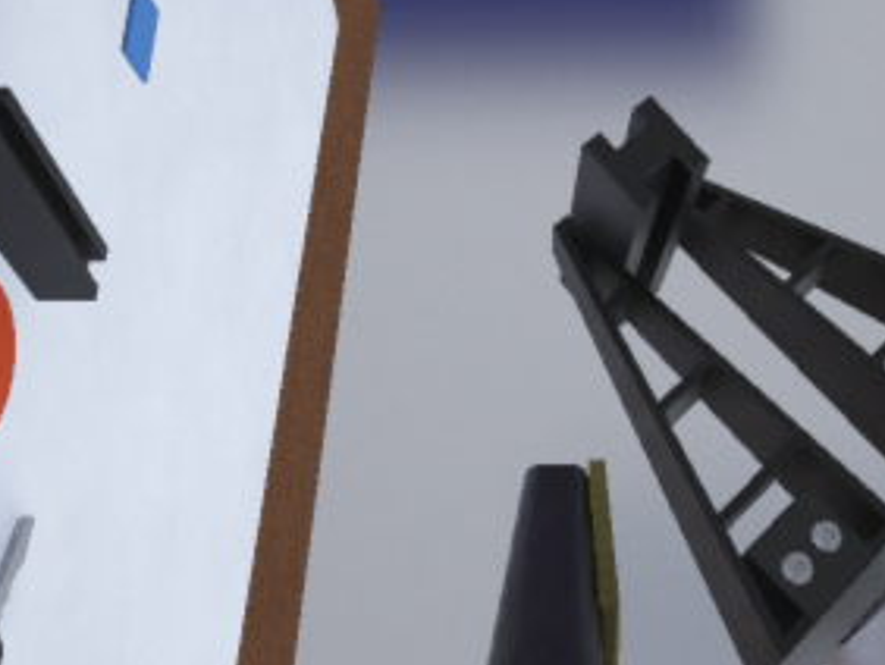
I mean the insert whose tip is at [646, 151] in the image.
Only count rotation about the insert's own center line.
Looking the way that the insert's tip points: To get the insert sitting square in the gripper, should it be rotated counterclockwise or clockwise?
Clockwise
